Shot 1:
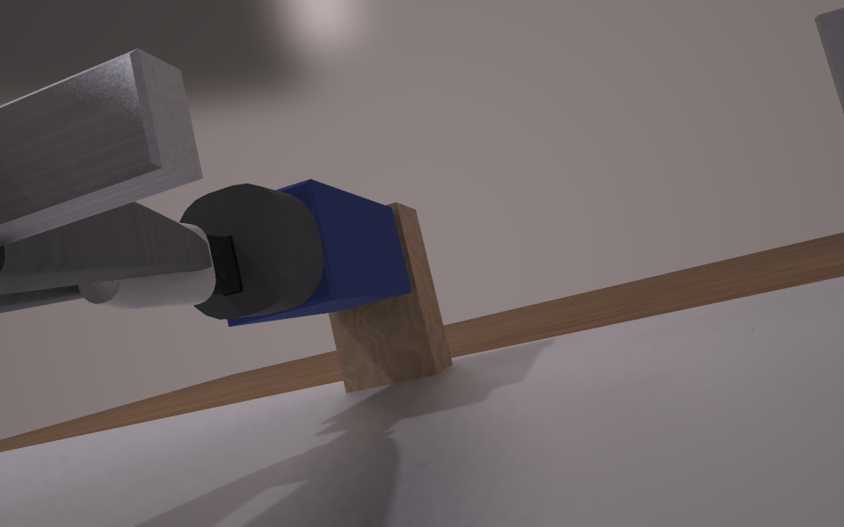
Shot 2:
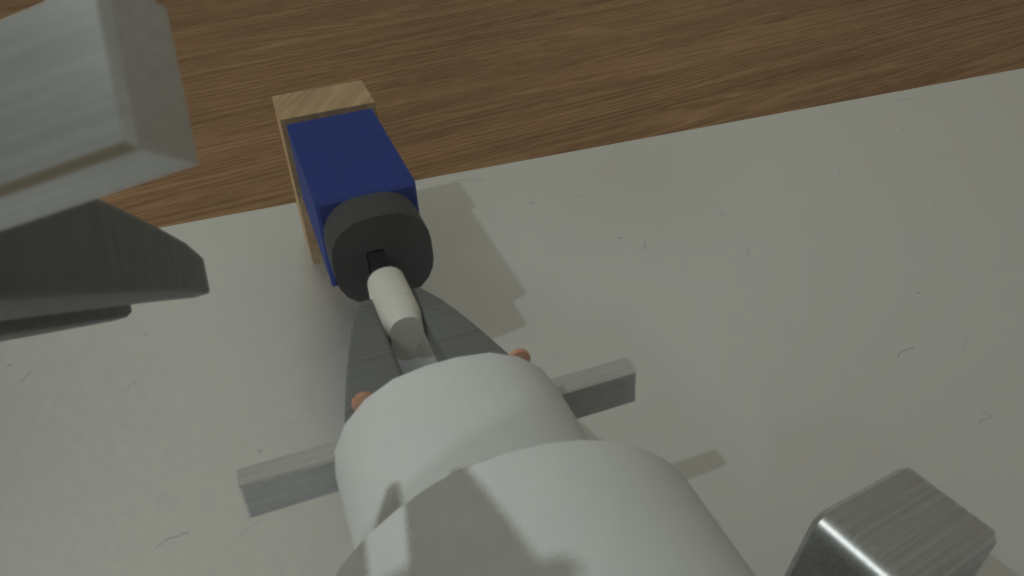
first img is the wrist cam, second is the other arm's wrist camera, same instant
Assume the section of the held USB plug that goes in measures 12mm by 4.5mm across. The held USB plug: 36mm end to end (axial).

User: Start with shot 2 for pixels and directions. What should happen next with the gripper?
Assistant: It's lined up and straight, so guide it straight in.

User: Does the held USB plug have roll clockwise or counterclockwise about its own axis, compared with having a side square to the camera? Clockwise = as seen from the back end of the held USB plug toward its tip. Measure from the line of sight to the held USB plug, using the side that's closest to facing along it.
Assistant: Clockwise
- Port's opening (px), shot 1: (227, 265)
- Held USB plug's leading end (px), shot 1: (226, 265)
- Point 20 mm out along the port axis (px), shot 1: (165, 264)
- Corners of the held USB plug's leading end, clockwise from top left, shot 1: (212, 242), (230, 237), (241, 289), (223, 294)
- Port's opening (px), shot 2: (378, 268)
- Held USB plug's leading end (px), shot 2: (378, 269)
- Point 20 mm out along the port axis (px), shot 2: (394, 305)
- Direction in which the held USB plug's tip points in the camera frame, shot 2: [-0.34, -0.52, 0.78]
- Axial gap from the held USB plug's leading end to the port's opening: 0.2 mm
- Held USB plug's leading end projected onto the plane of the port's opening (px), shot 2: (377, 268)
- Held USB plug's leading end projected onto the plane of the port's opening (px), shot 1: (227, 265)
